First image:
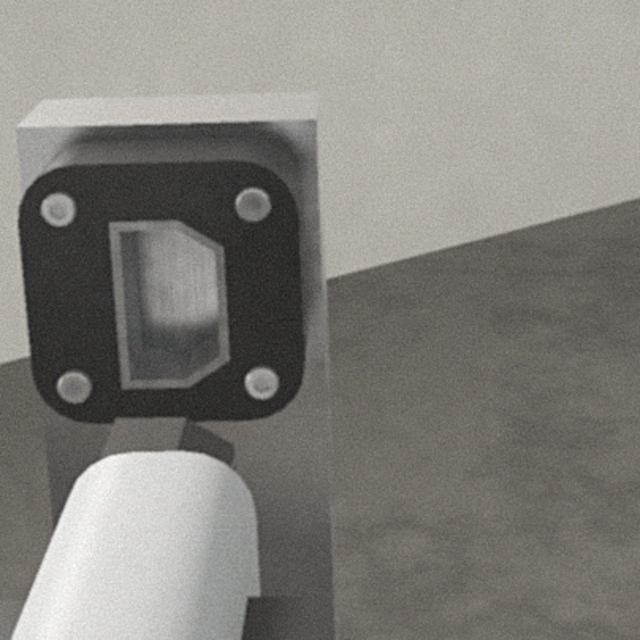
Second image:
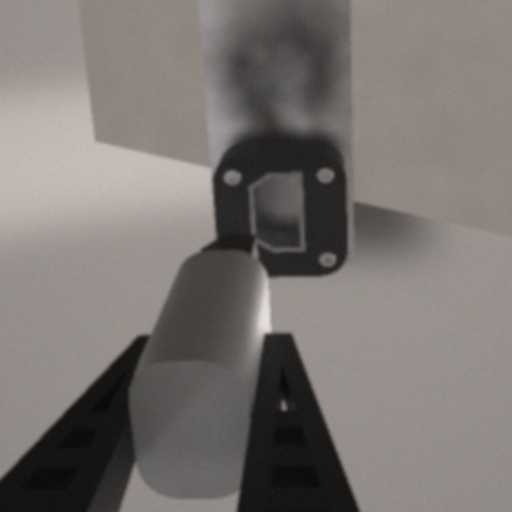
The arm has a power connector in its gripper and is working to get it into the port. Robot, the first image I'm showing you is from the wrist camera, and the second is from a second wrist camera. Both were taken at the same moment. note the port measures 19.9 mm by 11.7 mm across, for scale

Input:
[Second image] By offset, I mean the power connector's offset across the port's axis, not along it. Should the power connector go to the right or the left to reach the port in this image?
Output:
The right

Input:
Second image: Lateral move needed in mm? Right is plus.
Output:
7.1 mm

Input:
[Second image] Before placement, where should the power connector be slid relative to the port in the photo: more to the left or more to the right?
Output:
It should be slid more to the right.

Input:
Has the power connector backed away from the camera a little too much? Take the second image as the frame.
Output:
No

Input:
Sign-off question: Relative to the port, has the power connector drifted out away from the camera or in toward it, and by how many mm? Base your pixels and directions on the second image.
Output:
In toward the camera, 2.7 mm

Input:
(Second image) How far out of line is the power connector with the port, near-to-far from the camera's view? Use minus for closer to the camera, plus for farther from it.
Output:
-2.7 mm
